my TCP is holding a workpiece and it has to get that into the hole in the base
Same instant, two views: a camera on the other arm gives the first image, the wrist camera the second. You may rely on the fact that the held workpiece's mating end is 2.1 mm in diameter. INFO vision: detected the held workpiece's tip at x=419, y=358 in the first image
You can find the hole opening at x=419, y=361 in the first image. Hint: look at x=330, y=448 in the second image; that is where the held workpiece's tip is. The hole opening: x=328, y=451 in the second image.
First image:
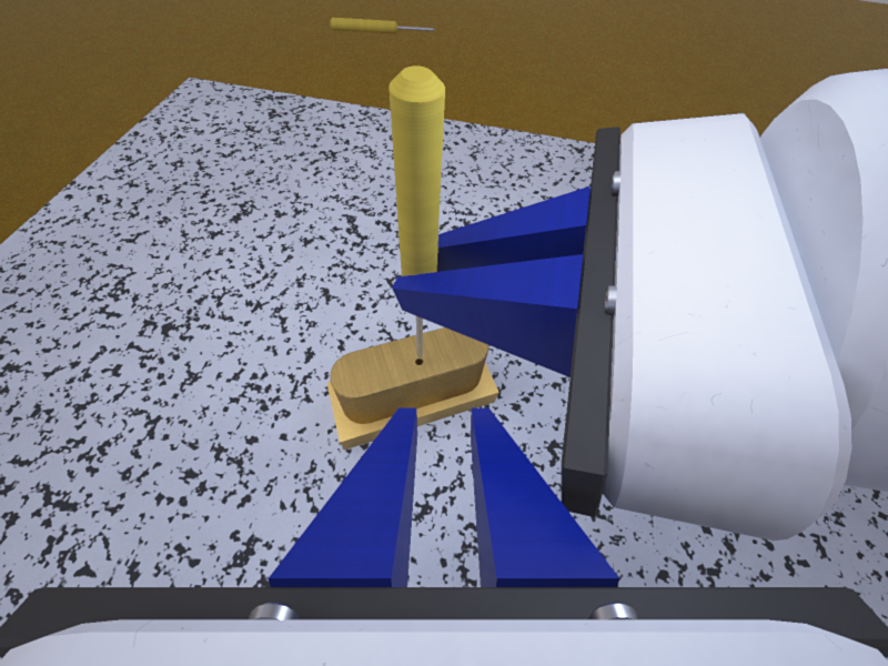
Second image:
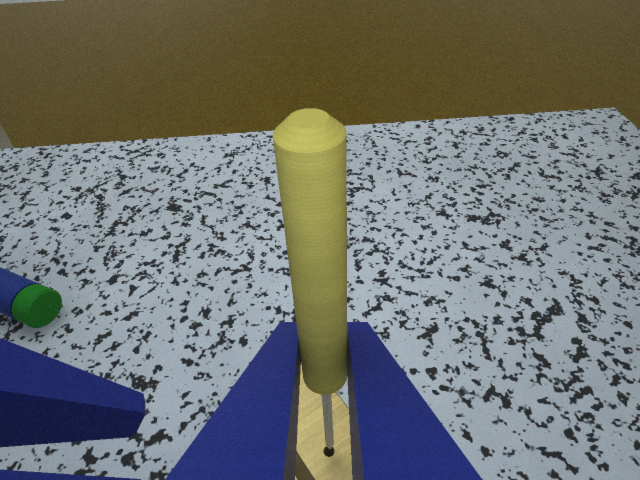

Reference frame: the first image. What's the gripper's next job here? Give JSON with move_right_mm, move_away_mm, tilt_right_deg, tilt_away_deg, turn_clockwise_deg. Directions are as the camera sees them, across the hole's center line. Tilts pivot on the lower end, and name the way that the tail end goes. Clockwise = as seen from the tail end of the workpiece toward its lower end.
{"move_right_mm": -0.2, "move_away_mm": -0.3, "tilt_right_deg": 0, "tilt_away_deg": 0, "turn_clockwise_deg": 0}
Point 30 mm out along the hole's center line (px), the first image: x=418, y=311
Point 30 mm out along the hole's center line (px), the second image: x=324, y=391
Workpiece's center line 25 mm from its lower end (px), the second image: x=326, y=399
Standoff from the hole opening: 2 mm
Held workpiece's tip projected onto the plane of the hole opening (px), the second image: x=330, y=451
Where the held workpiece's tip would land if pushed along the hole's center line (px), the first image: x=419, y=361
